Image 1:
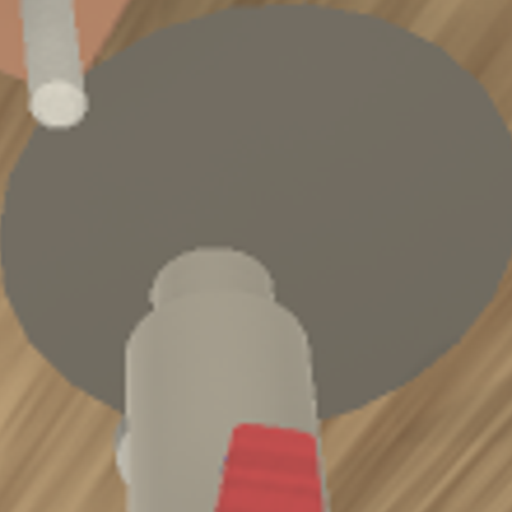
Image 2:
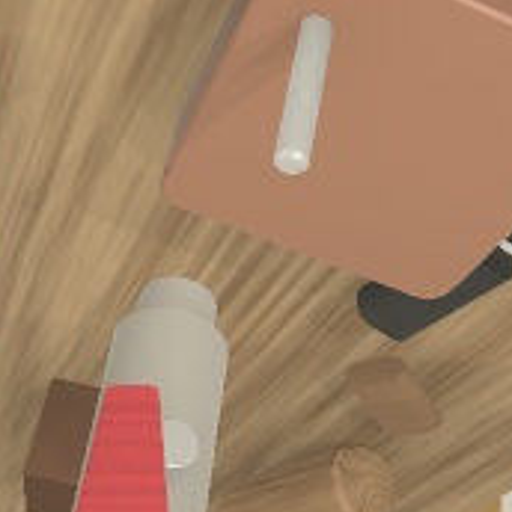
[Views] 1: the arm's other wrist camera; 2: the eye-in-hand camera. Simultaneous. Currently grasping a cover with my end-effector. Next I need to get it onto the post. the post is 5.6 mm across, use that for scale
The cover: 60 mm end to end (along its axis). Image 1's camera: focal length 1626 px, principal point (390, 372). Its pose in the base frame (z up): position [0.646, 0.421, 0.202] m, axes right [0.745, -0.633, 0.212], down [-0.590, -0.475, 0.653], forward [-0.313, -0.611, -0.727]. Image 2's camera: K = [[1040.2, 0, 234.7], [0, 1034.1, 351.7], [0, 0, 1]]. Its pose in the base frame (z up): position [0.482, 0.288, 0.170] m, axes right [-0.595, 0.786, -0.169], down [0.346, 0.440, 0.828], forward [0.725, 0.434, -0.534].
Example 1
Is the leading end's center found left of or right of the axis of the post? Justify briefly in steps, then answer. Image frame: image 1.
Leading end at (212, 290), post at (59, 110)
Gap along the axis ≈ 28.9 mm
Pushed straight on, it lands at (175, 119)
Its miss has a component of 113.6 px right
Scale that way ≈ 9.77 px/mm
Offset = 113.6 / 9.77 = 11.6 mm
So: Right
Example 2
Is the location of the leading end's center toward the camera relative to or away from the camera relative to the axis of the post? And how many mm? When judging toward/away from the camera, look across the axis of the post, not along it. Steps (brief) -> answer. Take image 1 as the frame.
Image 1: leading end at (212, 290), post at (59, 110)
Image 2: leading end at (179, 301), post at (290, 166)
Let g be the gap along the axis, d the offset away from image 1's camera, and s the offset to the right in image 1
s ≈ 11.6 mm
In image 1 it looks 17.3 mm out along the axis: 0.53 g + 0.85 d - 0.05 s = 17.3
In image 2 it looks 21.8 mm out along the axis: 0.73 g - 0.64 d + 0.22 s = 21.8
Solving: g = 29.0 mm, d = 3.0 mm
So: Away, 3.0 mm
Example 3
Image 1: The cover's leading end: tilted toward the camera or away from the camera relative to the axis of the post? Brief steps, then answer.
If it were straight, the cover would be seen about 39° from end-on
It's seen about 44° from end-on
Its tail end leans 44 - 39 = 5° away from the camera, so its leading end points toward the camera
So: Toward
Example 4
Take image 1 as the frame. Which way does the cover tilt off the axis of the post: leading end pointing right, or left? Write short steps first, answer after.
Leading end at (212, 290)
10 mm back along its center line: (218, 369)
If it were straight, that would be at (227, 361)
The difference has a component of 10.2 px left
At about 11.51 px/mm, that's 10.2 / 11.51 = 0.9 mm
Its tail end leans asin(0.9 / 10) = 5° that way, so its leading end points right
So: Right
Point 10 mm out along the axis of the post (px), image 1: (65, 165)
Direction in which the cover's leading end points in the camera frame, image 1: [-0.13, -0.73, 0.67]
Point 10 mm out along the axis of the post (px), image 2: (281, 214)
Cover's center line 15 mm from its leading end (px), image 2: (163, 384)
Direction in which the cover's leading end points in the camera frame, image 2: [0.10, -0.77, 0.63]
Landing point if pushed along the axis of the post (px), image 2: (215, 156)
